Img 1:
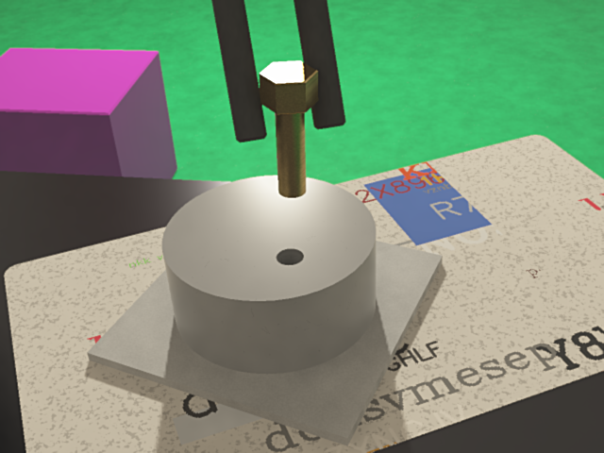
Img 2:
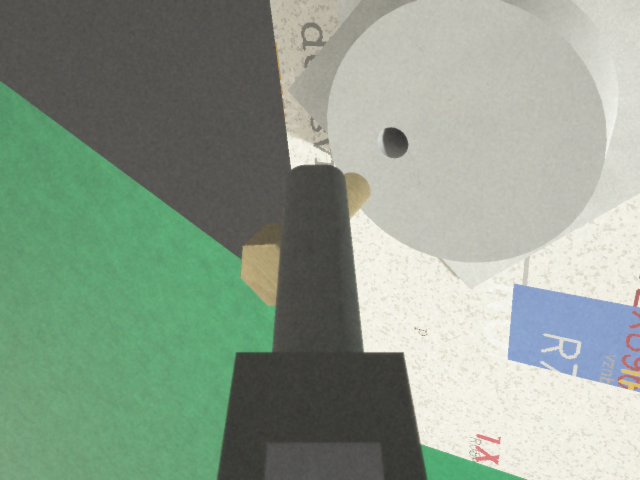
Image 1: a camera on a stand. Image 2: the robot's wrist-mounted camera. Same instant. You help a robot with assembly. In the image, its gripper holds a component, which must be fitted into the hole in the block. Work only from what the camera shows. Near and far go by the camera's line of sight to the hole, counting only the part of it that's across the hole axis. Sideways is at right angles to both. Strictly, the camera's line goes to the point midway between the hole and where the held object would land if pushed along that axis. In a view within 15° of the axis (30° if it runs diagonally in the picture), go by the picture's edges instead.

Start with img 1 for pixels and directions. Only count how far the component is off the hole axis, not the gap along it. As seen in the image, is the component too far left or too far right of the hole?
Too far right
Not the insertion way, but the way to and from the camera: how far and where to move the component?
0.7 mm closer to the camera
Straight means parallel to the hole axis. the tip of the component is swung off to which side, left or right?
left
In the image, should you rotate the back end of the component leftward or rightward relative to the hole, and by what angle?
Leftward, 2°
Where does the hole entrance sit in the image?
[289, 256]
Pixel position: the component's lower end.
[292, 190]
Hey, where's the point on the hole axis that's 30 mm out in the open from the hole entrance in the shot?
[286, 206]
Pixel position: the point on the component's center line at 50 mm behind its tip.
[289, 92]
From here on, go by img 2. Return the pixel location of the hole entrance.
[392, 142]
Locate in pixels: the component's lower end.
[354, 188]
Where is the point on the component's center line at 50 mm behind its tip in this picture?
[287, 260]
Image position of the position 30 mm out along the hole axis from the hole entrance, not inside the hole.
[363, 171]
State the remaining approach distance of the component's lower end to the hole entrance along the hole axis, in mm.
38.0 mm
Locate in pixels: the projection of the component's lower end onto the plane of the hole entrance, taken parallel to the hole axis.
[392, 150]
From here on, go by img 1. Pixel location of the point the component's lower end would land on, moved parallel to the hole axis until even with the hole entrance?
[296, 255]
